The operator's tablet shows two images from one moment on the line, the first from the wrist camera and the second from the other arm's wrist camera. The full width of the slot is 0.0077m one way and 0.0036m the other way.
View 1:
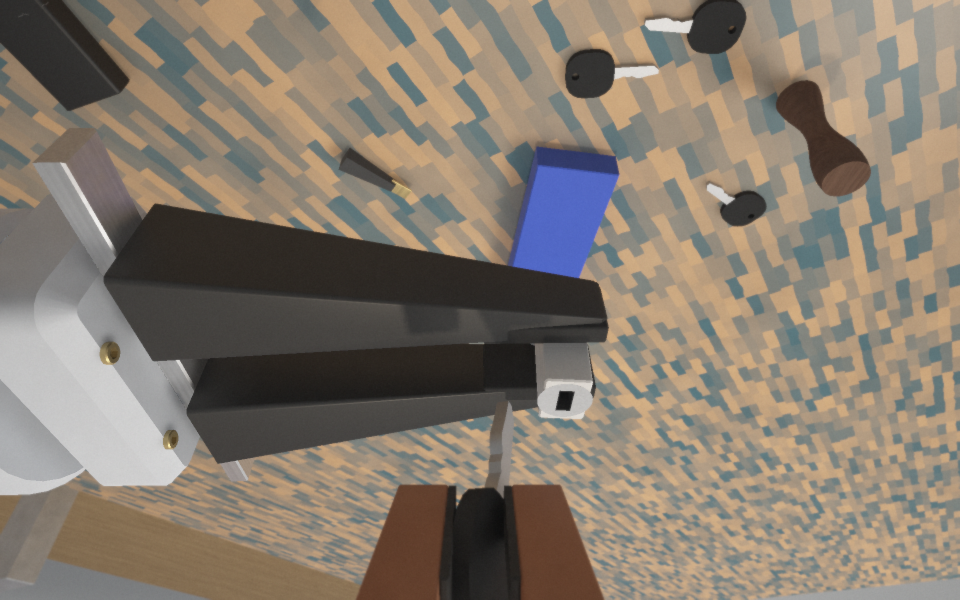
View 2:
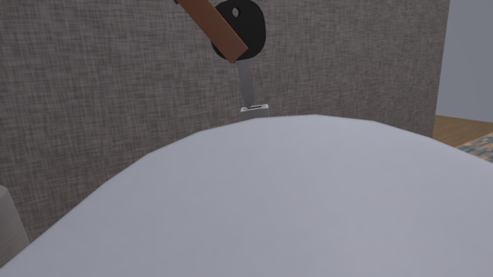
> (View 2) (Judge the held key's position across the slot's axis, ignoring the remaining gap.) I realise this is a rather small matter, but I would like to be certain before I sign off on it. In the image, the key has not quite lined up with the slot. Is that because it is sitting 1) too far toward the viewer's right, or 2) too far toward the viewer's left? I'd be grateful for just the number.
2
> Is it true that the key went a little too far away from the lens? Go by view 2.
No
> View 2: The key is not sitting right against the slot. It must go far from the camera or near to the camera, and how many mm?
Far from the camera, by 14.2 mm.
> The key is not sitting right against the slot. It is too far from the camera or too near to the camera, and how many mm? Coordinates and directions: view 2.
Too near to the camera, by 14.2 mm.
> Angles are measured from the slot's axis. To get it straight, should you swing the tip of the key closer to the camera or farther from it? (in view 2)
closer
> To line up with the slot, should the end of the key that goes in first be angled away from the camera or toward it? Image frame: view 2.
toward
